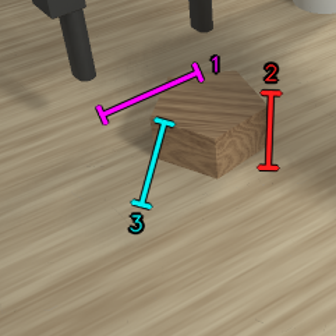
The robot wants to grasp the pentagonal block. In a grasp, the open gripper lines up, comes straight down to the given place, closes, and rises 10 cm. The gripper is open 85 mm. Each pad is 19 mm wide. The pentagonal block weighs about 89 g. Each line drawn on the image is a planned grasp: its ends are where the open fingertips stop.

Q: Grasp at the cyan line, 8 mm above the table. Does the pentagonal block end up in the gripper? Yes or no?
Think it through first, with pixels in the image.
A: Open fingertips: (141, 204) and (164, 122)
Way in: a finger hits the pentagonal block at (165, 91).
Answer: No
